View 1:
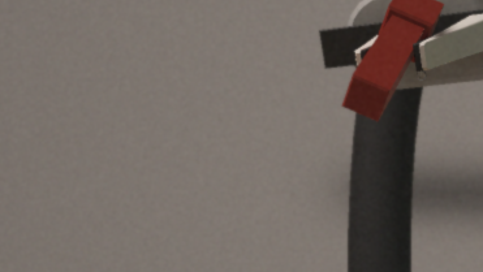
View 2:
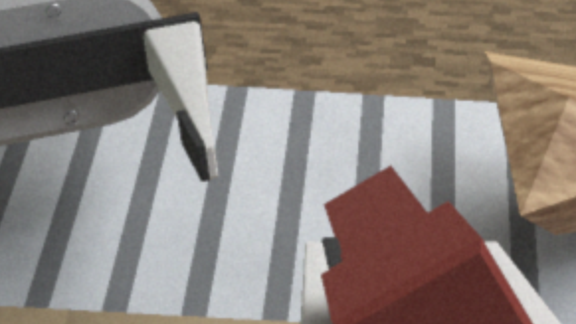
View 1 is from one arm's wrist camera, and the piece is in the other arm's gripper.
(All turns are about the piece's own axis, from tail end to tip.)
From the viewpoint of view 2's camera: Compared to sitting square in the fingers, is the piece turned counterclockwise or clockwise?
counterclockwise
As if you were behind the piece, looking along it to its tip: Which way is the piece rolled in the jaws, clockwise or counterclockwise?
counterclockwise
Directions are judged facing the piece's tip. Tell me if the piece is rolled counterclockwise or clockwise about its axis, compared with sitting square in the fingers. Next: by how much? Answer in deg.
clockwise, 31°
